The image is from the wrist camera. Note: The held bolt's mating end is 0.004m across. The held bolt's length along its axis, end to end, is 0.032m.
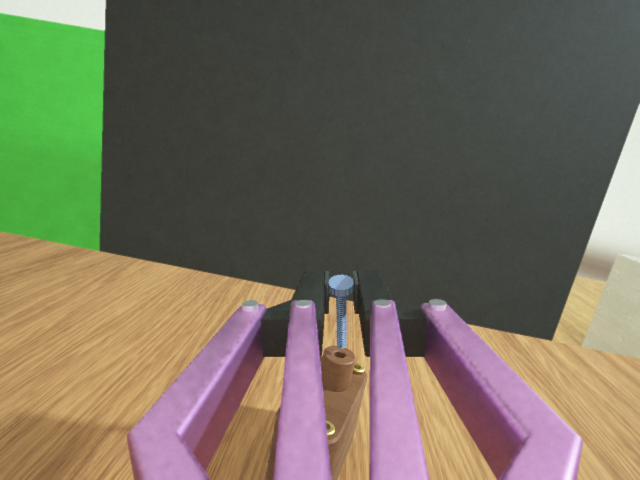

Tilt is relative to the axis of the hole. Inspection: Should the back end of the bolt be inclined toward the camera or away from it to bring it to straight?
The back end should be inclined 17° away from the camera.
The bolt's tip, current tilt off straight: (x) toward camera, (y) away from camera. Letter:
y
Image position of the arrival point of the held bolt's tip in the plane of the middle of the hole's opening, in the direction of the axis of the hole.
(339, 354)
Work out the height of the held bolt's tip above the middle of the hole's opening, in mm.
4.0 mm
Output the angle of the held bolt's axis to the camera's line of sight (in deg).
44 degrees
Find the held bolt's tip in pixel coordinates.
(341, 345)
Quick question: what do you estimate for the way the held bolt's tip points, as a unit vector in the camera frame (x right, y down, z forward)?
[0.03, 0.87, 0.50]
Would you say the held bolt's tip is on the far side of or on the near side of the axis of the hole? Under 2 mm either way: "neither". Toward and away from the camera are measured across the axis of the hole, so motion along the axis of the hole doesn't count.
neither
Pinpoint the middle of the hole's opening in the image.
(339, 354)
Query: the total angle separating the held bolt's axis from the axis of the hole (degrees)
19 degrees
